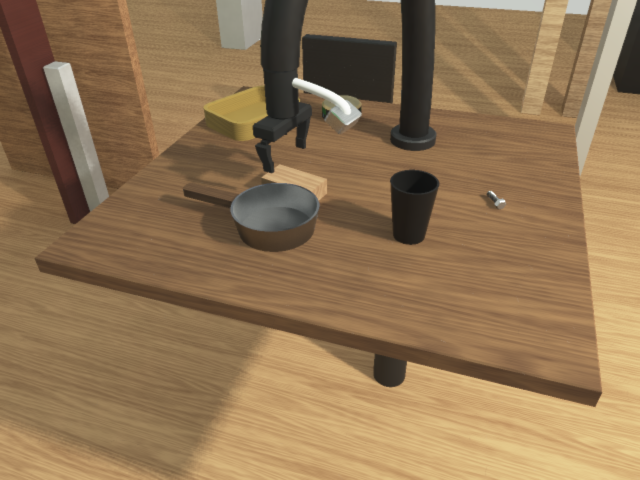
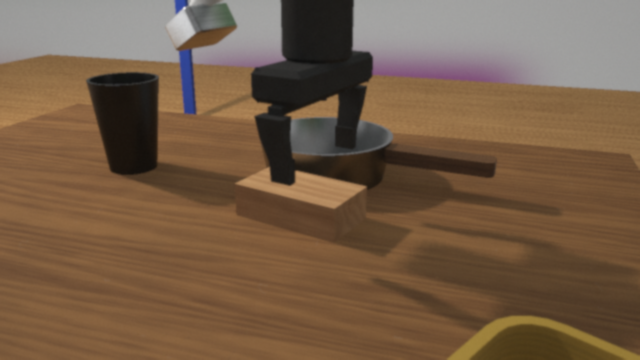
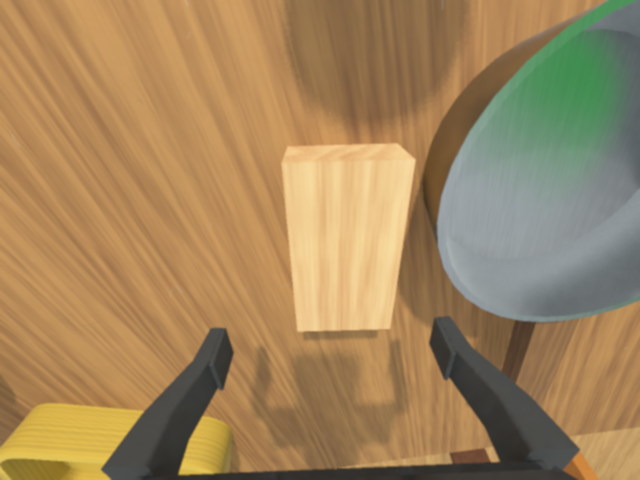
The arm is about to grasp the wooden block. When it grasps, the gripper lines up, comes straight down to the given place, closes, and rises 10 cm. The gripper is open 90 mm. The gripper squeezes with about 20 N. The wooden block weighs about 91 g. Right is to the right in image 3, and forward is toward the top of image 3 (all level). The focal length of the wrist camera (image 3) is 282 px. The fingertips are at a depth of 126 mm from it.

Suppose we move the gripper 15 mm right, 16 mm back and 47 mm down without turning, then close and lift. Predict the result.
It's held firmly, and lifts cleanly.

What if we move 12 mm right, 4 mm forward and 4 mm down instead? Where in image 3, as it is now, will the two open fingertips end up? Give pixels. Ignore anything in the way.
[257, 325] and [456, 315]

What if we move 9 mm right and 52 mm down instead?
[267, 270] and [415, 262]
